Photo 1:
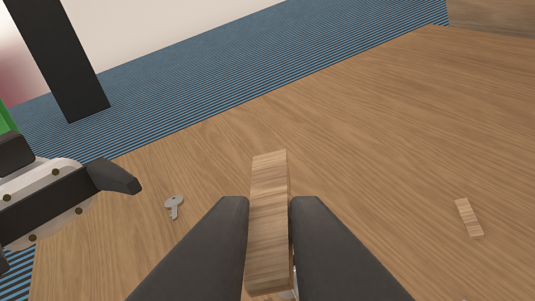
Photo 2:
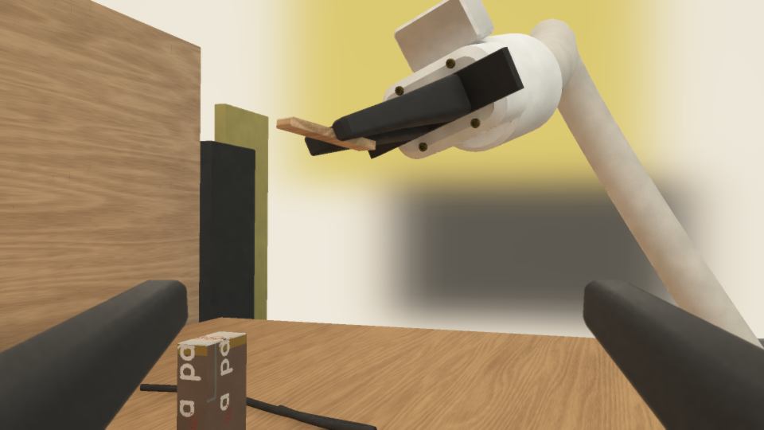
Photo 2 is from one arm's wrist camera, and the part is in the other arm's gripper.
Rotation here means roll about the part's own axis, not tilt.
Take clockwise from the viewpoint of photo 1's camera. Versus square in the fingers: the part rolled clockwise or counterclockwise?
Counterclockwise
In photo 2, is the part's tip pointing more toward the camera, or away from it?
Toward
